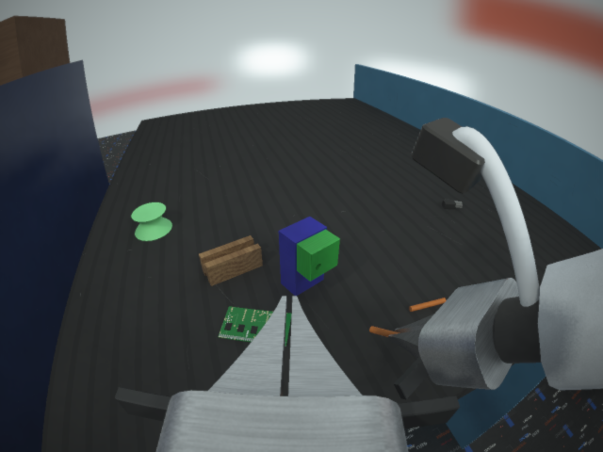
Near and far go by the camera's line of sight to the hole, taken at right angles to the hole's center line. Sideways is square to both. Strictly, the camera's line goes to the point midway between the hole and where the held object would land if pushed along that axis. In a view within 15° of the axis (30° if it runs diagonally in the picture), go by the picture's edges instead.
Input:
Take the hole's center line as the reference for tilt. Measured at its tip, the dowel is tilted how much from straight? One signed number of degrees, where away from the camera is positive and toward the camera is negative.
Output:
+15°
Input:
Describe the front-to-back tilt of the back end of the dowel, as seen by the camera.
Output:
Leaning toward the camera
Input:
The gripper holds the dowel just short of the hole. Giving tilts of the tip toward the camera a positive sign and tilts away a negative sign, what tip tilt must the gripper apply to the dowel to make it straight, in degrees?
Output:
+15°
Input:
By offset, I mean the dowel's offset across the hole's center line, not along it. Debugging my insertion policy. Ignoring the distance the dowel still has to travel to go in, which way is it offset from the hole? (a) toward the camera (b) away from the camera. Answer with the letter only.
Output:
b
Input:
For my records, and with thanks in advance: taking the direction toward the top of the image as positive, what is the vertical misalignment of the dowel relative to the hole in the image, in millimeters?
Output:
-17.1 mm
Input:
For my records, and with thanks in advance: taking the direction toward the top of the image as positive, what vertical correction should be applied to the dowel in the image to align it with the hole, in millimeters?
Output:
+17.1 mm
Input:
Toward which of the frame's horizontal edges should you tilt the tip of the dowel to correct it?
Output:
Toward the top edge
